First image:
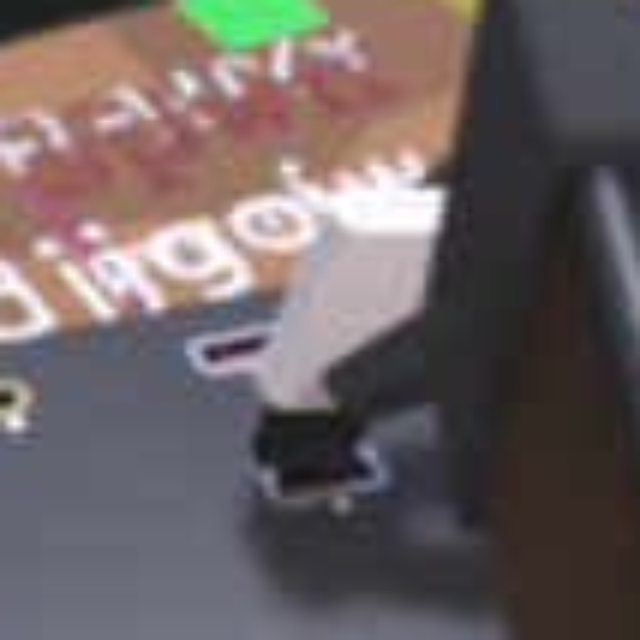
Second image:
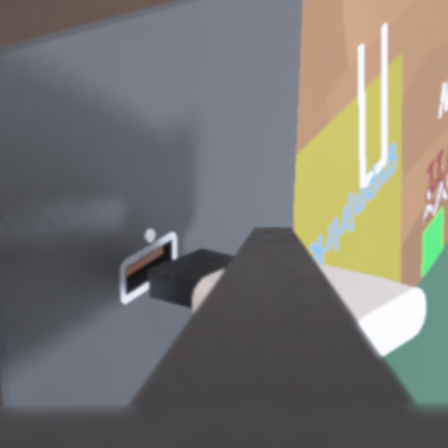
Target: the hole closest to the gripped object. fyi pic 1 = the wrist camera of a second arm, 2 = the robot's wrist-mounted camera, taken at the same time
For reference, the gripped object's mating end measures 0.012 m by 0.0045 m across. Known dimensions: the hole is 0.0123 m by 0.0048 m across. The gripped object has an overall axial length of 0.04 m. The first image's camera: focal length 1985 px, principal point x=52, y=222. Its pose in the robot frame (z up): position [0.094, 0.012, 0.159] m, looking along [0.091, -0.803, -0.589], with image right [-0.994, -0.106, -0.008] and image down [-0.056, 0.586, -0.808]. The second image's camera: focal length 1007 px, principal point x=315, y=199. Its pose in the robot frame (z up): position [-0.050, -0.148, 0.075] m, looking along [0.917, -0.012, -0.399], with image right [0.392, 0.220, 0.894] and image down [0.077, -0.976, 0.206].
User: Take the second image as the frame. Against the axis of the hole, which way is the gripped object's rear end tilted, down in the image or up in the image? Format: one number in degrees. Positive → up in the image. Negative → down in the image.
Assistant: 1
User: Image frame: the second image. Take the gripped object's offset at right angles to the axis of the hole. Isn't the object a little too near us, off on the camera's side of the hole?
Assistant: No
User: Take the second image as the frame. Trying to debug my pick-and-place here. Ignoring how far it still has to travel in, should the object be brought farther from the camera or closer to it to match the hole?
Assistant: Closer
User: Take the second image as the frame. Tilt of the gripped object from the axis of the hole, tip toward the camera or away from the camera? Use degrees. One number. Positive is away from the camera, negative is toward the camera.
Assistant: 13
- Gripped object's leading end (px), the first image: x=300, y=457
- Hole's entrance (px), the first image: x=324, y=476
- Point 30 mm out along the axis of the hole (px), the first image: x=344, y=281
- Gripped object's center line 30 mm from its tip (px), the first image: x=378, y=275
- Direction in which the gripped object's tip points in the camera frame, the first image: [-0.21, 0.75, 0.63]
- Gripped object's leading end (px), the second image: x=175, y=271
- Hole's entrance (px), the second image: x=149, y=266
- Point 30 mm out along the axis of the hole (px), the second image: x=325, y=316
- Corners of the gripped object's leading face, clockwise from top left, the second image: x=145, y=269, x=201, y=247, x=203, y=274, x=148, y=297
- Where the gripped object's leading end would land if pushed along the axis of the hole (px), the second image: x=160, y=267
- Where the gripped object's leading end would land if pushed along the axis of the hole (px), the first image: x=298, y=474
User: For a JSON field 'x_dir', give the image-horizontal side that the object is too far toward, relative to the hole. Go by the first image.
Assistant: left
